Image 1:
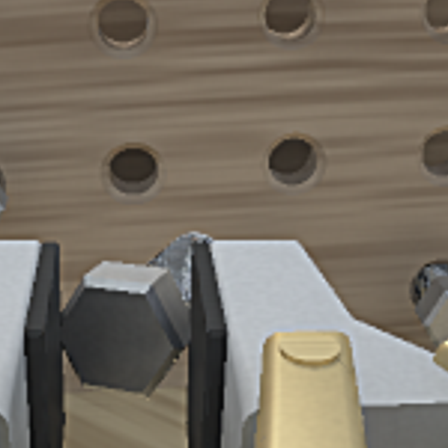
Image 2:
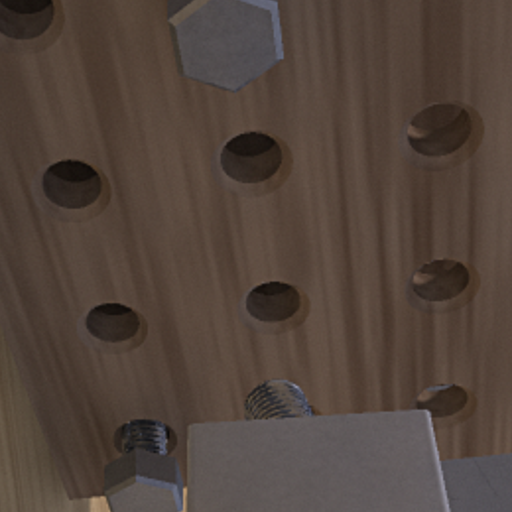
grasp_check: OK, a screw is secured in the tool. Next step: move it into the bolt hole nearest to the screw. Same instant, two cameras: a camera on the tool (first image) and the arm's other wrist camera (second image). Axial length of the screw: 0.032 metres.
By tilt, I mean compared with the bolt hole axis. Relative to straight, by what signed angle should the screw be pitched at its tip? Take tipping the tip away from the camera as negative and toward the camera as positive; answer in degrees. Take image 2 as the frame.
+19°
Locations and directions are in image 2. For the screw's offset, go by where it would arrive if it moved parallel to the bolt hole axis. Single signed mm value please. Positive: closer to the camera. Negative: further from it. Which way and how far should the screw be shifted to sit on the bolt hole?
8.2
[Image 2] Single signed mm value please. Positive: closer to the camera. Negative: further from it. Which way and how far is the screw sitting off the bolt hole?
-8.2
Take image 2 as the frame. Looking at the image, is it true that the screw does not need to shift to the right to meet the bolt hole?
Yes
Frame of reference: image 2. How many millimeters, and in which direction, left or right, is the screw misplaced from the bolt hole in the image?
0.8 mm, right
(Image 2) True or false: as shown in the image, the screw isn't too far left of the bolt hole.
True
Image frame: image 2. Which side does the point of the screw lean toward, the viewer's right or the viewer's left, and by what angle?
The viewer's left, 8°
